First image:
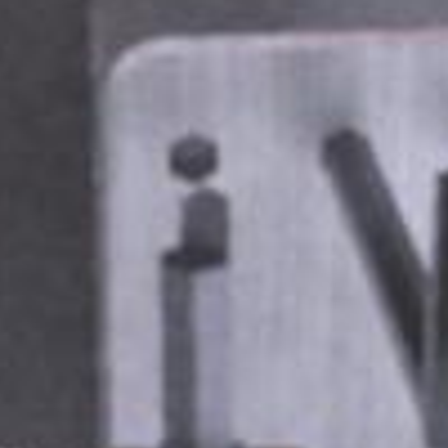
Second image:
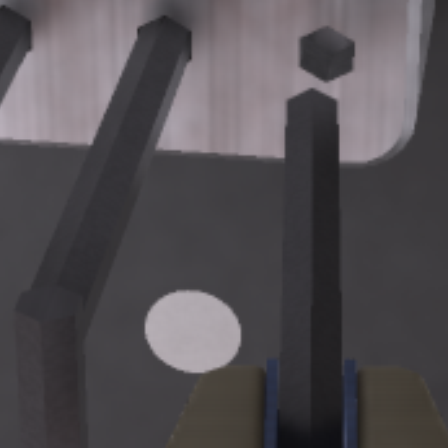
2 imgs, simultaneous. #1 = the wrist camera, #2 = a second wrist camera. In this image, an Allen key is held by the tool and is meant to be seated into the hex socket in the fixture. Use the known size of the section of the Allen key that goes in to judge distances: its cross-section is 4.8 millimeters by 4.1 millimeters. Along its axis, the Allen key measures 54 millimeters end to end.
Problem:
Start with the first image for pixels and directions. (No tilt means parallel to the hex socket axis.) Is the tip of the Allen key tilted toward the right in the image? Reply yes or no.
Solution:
yes

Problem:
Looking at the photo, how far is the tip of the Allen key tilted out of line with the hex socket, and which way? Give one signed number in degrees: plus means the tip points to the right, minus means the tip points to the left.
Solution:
6°

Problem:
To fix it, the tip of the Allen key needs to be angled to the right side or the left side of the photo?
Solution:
It needs to be angled to the left side.

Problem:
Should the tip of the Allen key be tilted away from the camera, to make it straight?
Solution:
No

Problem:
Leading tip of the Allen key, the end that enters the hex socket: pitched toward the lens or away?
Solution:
Away

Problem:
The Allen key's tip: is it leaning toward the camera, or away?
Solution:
away
